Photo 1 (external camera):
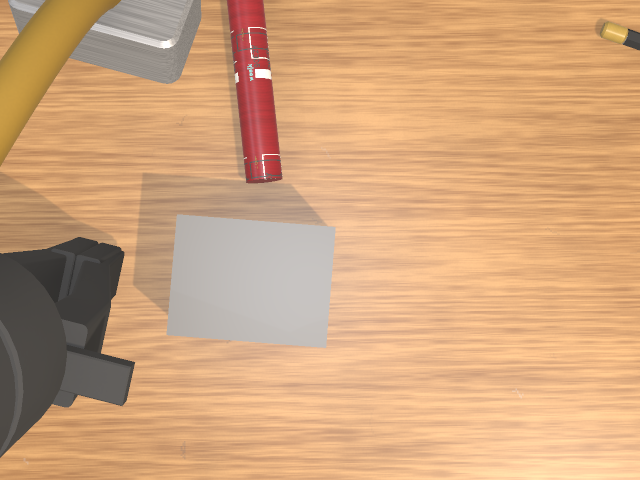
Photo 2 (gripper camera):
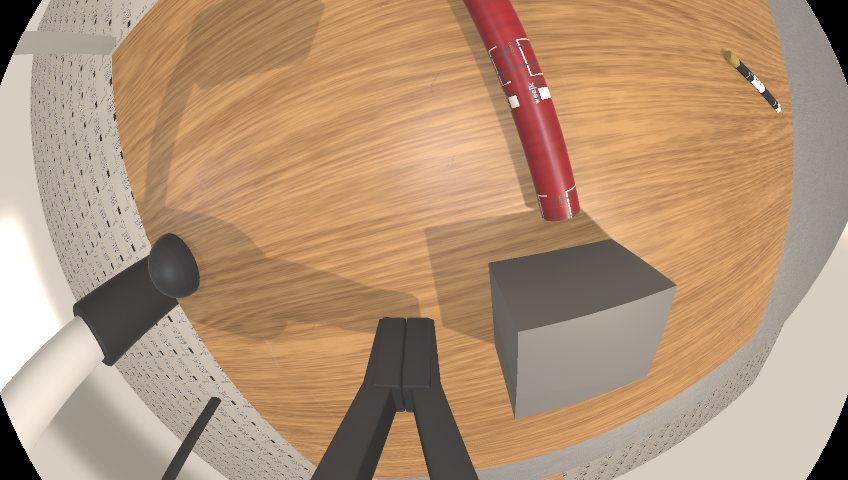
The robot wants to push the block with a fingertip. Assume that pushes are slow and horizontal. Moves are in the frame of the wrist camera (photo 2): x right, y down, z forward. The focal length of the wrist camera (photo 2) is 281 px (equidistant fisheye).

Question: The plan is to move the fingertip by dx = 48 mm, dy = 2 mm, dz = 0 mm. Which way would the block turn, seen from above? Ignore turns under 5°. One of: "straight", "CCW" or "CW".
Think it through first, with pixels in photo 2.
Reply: The push goes from [407, 334] to [513, 334].
In photo 2, it goes mostly right.
The center of mass is at [574, 323]. Projected to the push's height, it's at [562, 306].
The push's line passes below the center of mass.
Pushing right, below the center of mass, turns it counterclockwise.
Answer: CCW

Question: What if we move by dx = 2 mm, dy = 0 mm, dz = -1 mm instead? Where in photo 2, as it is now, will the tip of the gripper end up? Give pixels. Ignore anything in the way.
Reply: [413, 335]

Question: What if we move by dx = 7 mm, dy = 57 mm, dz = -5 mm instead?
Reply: [424, 440]
